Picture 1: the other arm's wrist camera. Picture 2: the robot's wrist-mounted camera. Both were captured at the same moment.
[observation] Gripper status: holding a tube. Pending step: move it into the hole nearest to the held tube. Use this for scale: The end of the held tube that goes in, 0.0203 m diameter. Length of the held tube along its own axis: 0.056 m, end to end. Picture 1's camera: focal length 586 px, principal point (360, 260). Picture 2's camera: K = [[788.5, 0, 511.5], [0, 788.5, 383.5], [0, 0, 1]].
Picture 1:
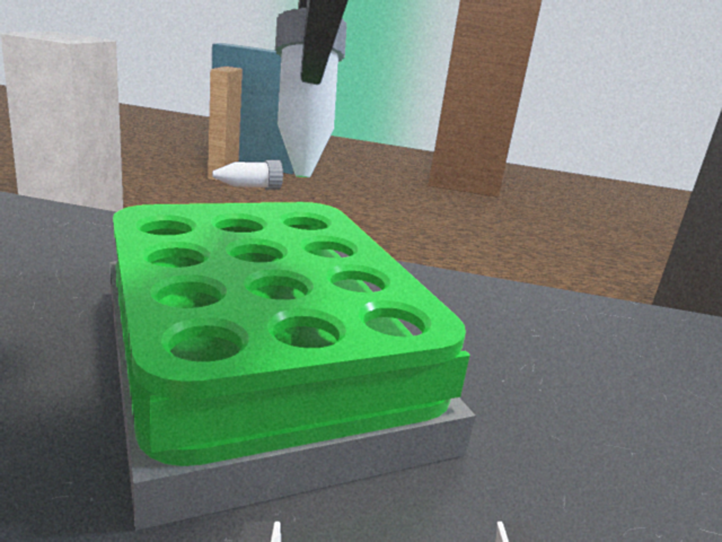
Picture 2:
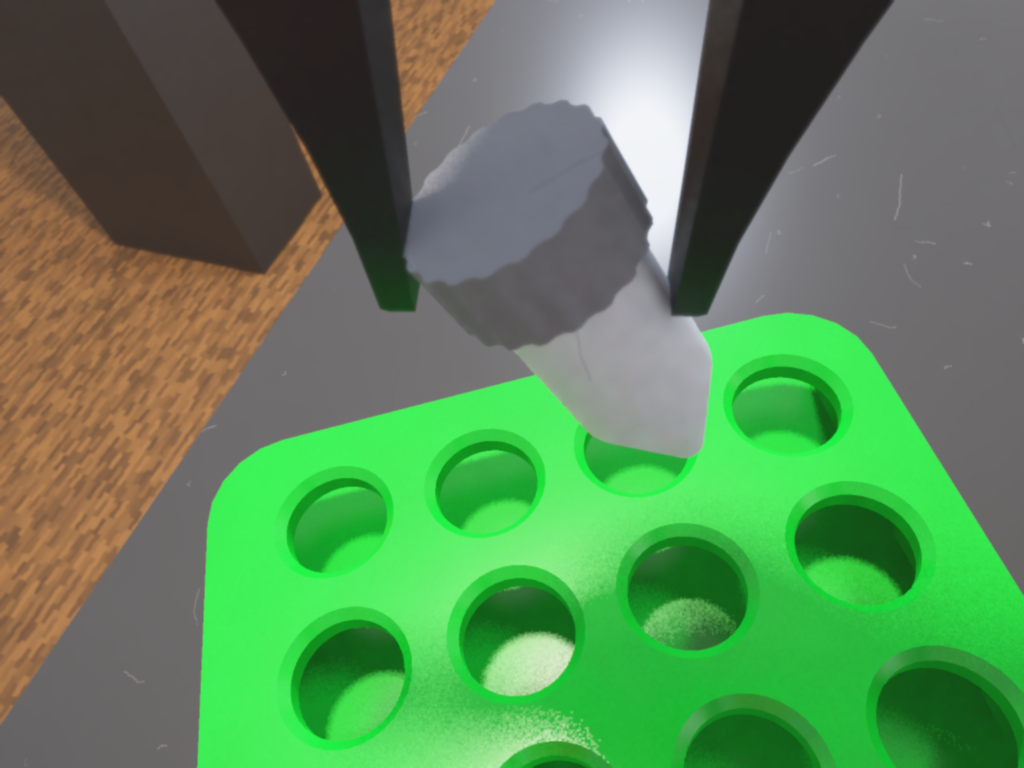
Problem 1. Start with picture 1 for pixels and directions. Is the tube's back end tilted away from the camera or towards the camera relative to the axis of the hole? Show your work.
If it were straight, the tube would be seen about 75° from end-on
It's seen about 96° from end-on
Its back end leans 96 - 75 = 21° away from the camera, so its tip points towards the camera
Answer: away
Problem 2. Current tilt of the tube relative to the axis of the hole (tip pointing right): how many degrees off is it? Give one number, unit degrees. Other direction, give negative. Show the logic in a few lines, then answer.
Tip at (302, 176)
30 mm back along its center line: (307, 93)
If it were straight, that would be at (309, 92)
The difference has a component of 1.7 px left
At about 2.84 px/mm, that's 1.7 / 2.84 = 0.6 mm
Its back end leans asin(0.6 / 30) = 1° that way, so its tip points right
Answer: 1
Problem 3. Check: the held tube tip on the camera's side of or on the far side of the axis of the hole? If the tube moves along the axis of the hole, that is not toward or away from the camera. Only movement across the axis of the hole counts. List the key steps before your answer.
Picture 1: tip at (302, 176), hole at (279, 283)
Picture 2: tip at (687, 443), hole at (686, 587)
Let g be the gap along the axis, d the offset away from picture 1's camera, and s the offset to the right in picture 1
s ≈ 5.7 mm
In picture 1 it looks 39.5 mm out along the axis: 0.9 g + 0.44 d - 0.01 s = 39.5
In picture 2 it looks -1.0 mm across the axis (right is positive): -1.0 d - 0.05 s = -1.0
Solving: g = 43.6 mm, d = 0.7 mm
Answer: far side
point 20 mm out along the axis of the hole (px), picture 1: (282, 236)
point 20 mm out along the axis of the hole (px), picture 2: (689, 543)
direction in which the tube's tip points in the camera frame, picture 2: [0.51, 0.53, 0.68]
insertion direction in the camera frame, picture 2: [0.16, 0.58, 0.80]
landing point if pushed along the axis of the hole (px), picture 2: (682, 559)
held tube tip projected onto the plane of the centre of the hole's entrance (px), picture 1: (293, 284)
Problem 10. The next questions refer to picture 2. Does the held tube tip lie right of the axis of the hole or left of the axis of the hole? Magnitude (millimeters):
left, 1.0 mm
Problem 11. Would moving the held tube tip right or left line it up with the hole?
right
